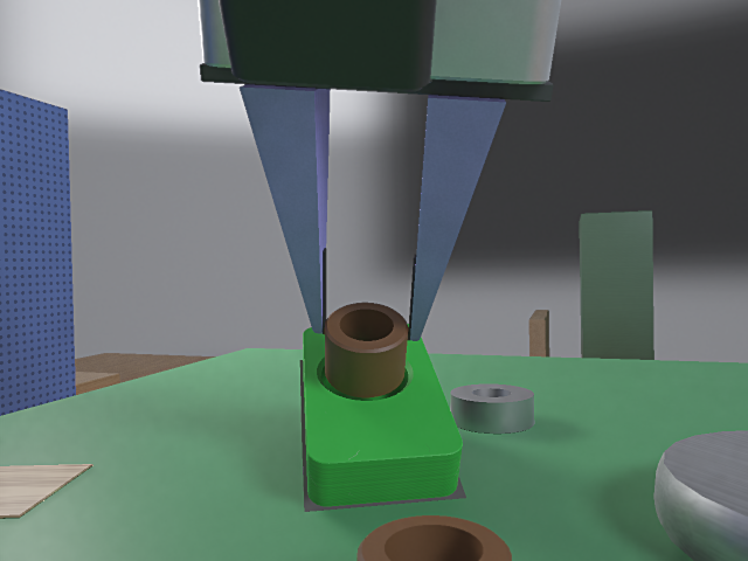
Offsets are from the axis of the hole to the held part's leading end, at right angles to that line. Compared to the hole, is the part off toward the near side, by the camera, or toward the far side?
Toward the near side, 2.2 mm.

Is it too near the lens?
Yes

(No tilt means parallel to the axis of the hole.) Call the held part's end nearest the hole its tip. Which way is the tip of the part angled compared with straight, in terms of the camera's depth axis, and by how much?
Away from the camera, 6°
